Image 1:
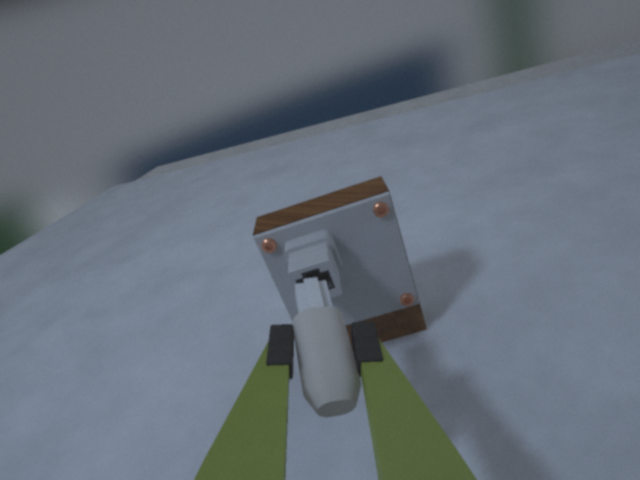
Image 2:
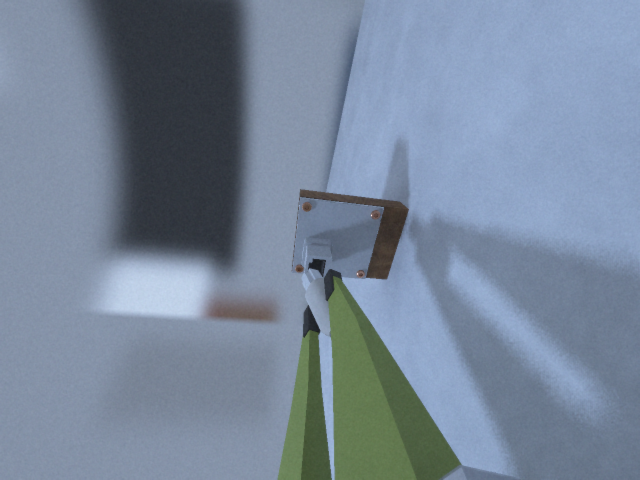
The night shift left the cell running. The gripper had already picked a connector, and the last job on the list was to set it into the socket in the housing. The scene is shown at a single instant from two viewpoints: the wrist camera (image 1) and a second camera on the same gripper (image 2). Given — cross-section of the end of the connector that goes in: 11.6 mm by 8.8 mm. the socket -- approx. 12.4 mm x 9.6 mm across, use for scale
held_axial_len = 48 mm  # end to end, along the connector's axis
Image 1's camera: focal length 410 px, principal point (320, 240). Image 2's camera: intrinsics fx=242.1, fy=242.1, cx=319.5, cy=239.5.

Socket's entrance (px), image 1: (315, 283)
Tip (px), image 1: (310, 287)
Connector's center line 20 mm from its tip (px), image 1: (319, 330)
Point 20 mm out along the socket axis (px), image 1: (317, 314)
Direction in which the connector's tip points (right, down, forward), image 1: [-0.18, -0.65, 0.74]
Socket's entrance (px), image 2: (318, 268)
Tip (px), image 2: (310, 276)
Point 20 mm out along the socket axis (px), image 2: (319, 285)
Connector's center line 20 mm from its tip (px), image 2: (320, 295)
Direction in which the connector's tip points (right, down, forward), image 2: [-0.33, -0.41, 0.85]
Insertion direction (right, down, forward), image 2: [-0.05, -0.44, 0.90]
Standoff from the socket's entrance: 10 mm
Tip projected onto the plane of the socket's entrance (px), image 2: (309, 267)
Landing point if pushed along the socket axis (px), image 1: (309, 273)
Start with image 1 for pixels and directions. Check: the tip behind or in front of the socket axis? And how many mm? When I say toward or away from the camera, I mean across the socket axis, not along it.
5 mm in front
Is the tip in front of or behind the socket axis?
In front
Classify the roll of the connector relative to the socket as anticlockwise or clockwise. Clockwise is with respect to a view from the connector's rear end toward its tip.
Clockwise
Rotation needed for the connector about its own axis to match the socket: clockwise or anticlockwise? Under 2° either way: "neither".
Anticlockwise
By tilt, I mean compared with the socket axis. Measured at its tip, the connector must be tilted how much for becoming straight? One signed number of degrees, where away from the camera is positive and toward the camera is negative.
+15°
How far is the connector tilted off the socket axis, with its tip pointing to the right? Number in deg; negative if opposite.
-7
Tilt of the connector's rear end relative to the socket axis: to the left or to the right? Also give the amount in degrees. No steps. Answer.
7° right
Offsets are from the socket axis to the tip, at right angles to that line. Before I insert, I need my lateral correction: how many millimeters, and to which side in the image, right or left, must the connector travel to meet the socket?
2 mm, right
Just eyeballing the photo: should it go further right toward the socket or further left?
It should go further right.
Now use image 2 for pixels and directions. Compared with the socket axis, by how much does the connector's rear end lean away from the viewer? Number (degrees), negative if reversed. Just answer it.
0
